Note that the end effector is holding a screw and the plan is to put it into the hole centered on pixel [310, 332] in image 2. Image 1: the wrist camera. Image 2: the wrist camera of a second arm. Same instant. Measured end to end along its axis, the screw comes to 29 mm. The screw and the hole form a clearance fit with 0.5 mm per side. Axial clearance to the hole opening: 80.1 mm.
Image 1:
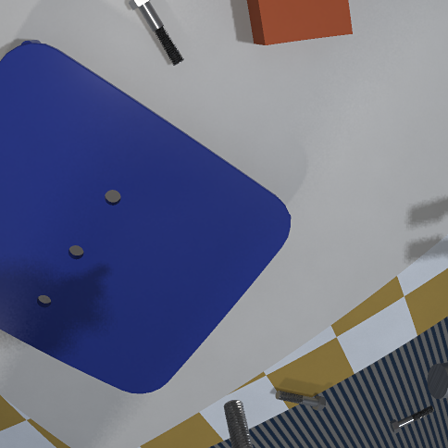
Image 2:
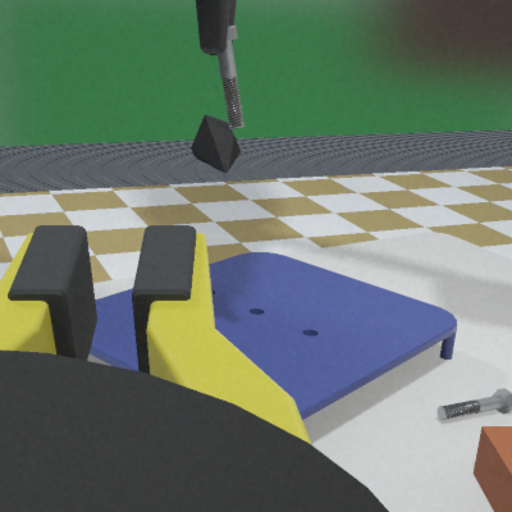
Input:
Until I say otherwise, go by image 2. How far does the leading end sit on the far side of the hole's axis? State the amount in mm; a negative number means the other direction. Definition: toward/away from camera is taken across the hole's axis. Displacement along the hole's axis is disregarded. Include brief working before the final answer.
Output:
Image 2: leading end at [236, 127], hole at [310, 332]
Image 1: leading end at [233, 404], hole at [112, 197]
Let g be the gap along the axis, d the offset away from image 2's camera, and s the offset to the right in image 2
s ≈ -29.5 mm
In image 2 it looks 60.5 mm out along the axis: 0.91 g + 0.41 d + 0.02 s = 60.5
In image 1 it looks 34.7 mm across the axis (right is positive): -0.98 d - 0.22 s = 34.7
Solving: g = 80.1 mm, d = -28.8 mm
So: -28.8
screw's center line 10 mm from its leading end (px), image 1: [240, 437]
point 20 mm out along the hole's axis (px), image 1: [110, 218]
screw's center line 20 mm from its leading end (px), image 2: [226, 60]
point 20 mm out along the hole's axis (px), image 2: [314, 283]
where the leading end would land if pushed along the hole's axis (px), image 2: [225, 361]
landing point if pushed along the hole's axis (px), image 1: [195, 261]
